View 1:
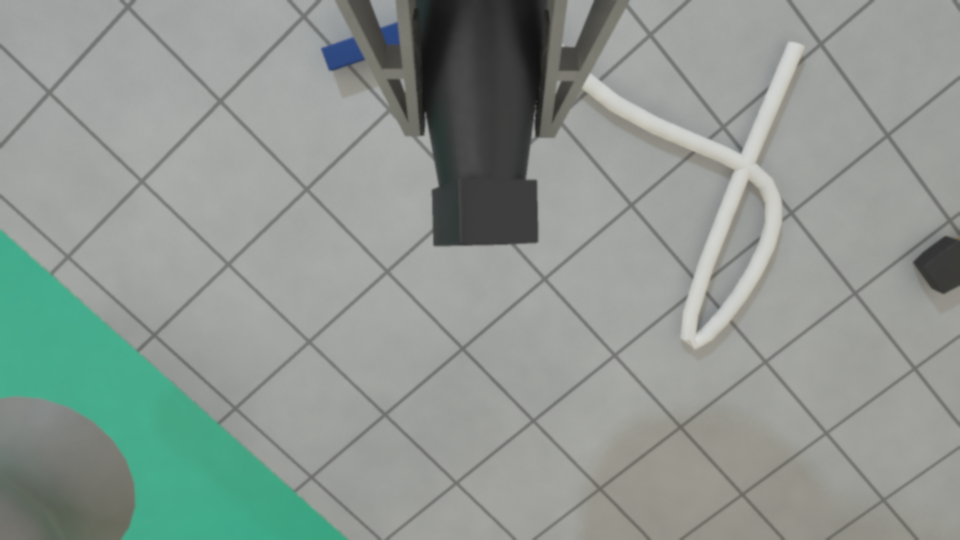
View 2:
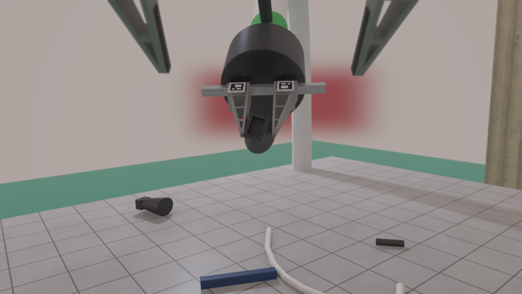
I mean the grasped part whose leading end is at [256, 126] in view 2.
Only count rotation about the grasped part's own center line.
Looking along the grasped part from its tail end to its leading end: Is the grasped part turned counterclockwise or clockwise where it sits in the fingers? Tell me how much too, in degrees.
Counterclockwise, 18 degrees
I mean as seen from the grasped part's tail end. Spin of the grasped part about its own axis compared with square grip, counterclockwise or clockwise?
Counterclockwise
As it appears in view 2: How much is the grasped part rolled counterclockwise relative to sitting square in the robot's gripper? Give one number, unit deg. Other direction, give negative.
-18
